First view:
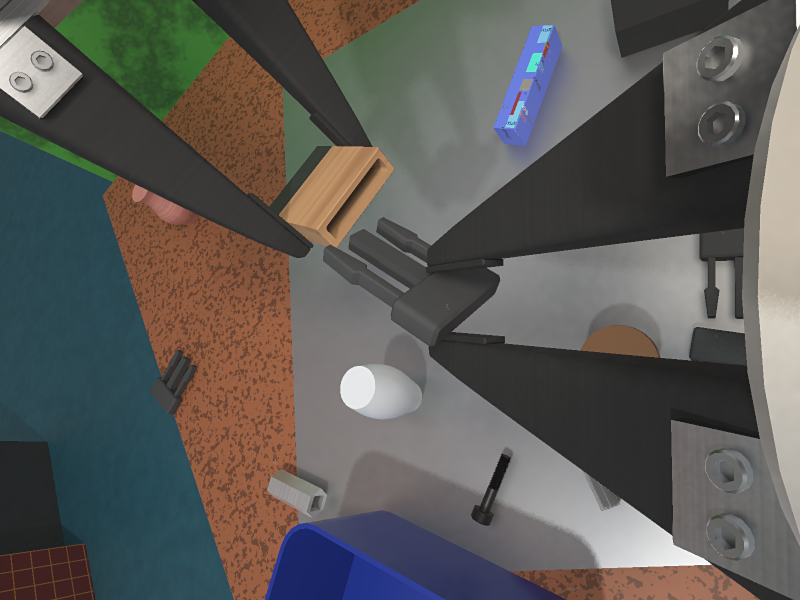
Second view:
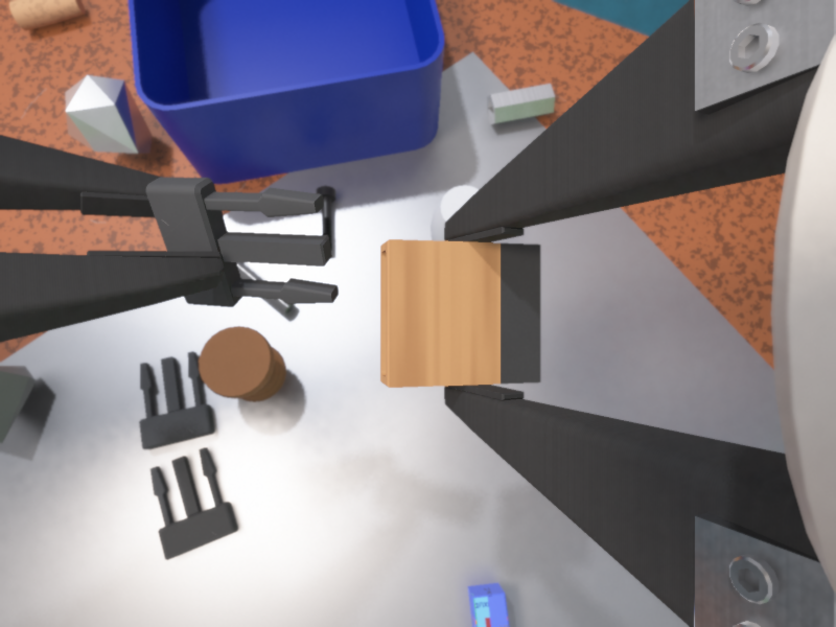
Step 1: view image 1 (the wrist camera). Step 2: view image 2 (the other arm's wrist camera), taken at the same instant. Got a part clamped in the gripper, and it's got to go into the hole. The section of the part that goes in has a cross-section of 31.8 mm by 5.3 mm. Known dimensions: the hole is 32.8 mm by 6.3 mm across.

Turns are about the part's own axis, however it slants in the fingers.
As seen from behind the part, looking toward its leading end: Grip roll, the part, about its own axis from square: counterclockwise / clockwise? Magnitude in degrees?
counterclockwise, 30°
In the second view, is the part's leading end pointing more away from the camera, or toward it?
toward
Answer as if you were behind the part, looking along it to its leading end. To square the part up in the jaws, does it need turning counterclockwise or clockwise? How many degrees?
clockwise, 30°
